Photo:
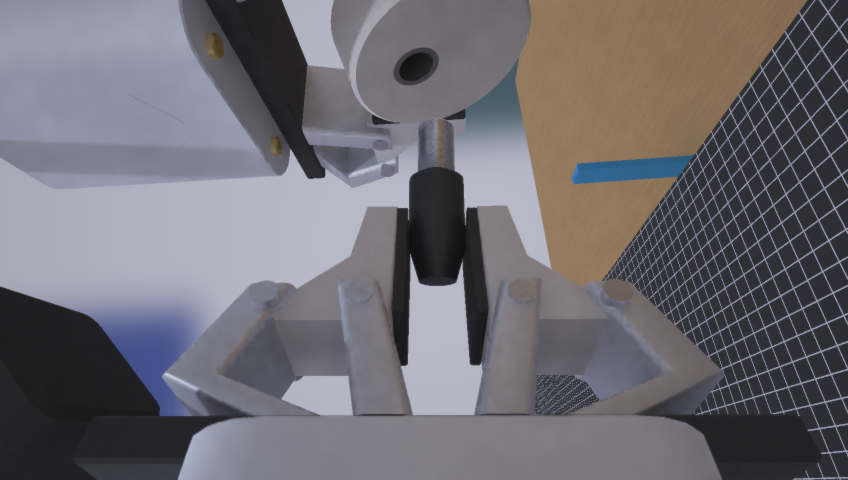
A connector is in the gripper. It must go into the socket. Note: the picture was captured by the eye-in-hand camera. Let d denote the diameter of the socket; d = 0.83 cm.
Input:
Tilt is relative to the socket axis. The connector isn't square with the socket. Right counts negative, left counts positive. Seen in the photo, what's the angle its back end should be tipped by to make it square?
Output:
-21°

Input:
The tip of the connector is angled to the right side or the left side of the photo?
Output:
It is angled to the right side.

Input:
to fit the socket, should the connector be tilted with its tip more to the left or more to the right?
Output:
left

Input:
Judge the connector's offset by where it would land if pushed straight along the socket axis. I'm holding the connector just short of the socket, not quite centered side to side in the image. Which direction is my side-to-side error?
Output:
Leftward.

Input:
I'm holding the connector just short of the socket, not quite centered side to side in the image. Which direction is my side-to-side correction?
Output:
Rightward.

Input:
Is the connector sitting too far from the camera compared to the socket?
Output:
Yes
